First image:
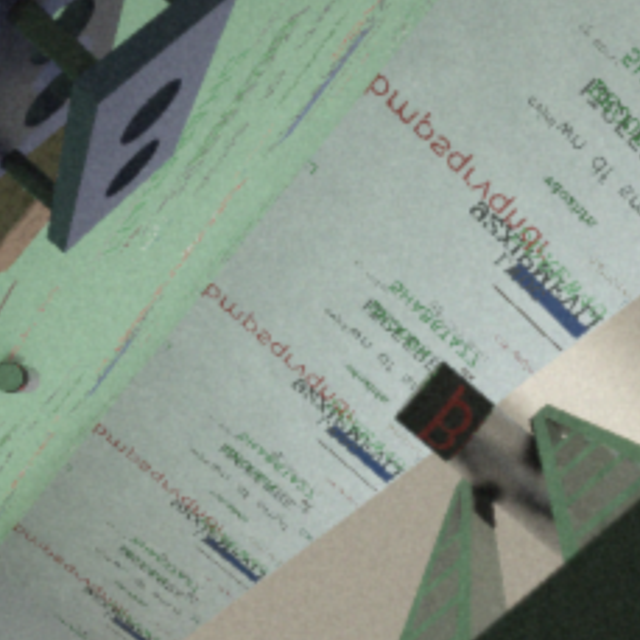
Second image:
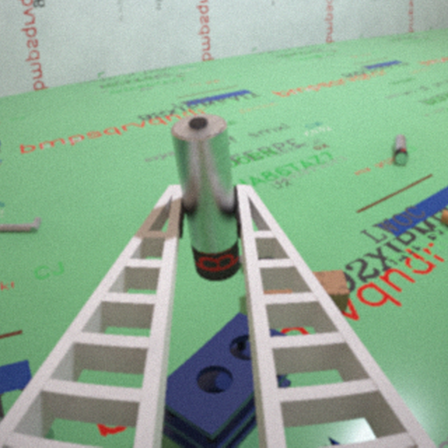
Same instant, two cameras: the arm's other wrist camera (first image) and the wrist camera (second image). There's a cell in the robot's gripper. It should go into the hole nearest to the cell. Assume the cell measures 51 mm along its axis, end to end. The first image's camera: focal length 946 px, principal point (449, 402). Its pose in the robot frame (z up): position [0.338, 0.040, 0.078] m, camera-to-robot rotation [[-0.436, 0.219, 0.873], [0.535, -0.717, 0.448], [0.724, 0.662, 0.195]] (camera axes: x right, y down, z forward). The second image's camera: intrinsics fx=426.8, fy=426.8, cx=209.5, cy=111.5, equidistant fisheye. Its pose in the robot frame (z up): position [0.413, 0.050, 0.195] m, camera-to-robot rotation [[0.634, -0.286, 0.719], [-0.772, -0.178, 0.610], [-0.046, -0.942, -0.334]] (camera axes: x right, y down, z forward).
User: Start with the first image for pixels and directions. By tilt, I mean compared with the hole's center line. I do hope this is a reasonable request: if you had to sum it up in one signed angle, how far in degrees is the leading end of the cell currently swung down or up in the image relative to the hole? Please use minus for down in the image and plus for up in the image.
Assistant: -2°
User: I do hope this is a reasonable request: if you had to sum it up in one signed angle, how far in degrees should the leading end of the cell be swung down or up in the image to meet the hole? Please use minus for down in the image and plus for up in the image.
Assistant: +2°
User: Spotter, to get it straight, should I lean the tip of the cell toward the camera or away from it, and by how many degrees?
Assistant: Toward the camera, 6°
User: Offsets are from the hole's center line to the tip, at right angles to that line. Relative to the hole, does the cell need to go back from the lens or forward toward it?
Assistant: Back from the lens, 1.7 mm.
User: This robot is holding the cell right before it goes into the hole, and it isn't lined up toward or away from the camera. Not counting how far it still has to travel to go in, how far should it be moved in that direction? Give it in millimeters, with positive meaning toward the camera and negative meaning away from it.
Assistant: -1.7 mm
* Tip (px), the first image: (417, 388)
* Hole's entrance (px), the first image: (151, 112)
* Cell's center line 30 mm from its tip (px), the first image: (539, 491)
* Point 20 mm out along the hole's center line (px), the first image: (239, 193)
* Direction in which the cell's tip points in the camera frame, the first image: [-0.76, -0.64, -0.09]
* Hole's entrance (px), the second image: (214, 379)
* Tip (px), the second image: (217, 265)
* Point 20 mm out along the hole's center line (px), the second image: (212, 351)
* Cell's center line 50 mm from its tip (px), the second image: (198, 125)
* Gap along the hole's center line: 66.9 mm
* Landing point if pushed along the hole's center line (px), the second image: (223, 383)
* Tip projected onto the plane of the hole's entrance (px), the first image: (133, 128)
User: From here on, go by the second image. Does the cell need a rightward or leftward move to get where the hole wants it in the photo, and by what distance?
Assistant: Leftward, 3.6 mm
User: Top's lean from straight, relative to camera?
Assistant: 5° toward the camera.
